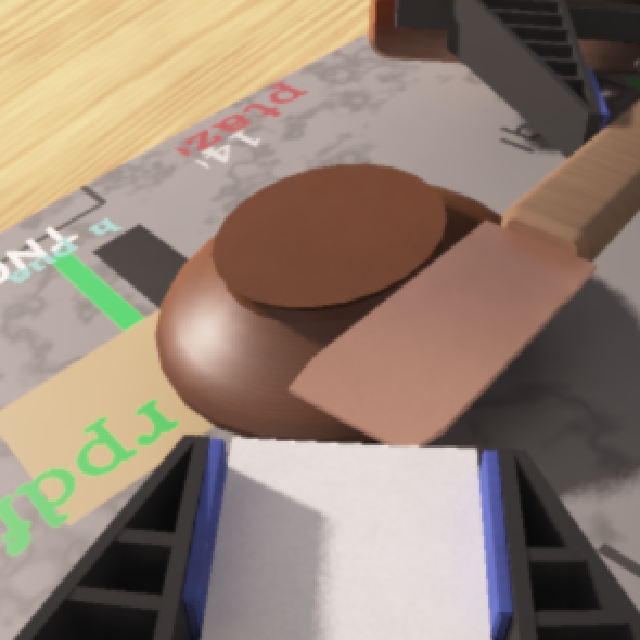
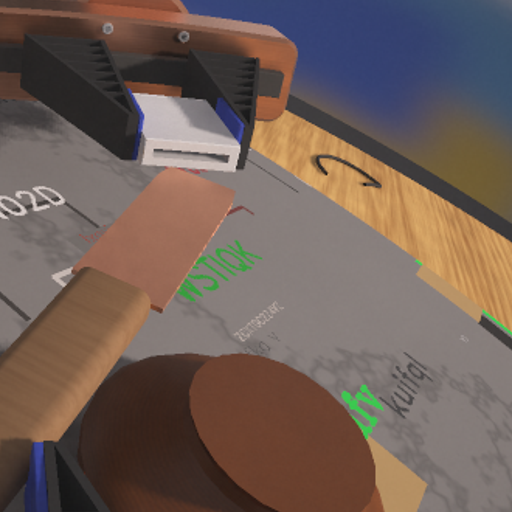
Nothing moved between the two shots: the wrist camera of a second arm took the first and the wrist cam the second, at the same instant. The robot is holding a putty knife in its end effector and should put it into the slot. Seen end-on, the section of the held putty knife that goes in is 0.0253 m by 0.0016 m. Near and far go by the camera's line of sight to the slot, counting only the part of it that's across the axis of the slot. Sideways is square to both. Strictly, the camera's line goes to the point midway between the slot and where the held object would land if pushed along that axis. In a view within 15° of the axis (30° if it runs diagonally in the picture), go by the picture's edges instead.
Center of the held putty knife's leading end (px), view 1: [346, 421]
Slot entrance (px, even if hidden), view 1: [353, 465]
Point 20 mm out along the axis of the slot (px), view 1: [357, 367]
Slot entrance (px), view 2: [191, 155]
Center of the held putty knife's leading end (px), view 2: [202, 179]
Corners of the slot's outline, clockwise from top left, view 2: [153, 148], [229, 155], [227, 163], [152, 156]
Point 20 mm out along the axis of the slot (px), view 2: [208, 185]
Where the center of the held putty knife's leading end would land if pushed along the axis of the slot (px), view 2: [193, 163]
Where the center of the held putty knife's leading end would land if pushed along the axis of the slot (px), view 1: [343, 476]

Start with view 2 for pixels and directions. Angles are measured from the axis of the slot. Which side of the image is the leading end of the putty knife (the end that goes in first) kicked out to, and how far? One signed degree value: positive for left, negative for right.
-29°

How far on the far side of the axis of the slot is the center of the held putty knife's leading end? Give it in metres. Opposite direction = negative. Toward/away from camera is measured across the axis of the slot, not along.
0.0030

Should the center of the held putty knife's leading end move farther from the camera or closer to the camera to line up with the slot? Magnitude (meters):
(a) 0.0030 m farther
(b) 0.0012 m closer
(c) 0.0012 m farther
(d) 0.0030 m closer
d

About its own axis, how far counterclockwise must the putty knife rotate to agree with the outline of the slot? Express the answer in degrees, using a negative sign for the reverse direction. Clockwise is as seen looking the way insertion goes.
0
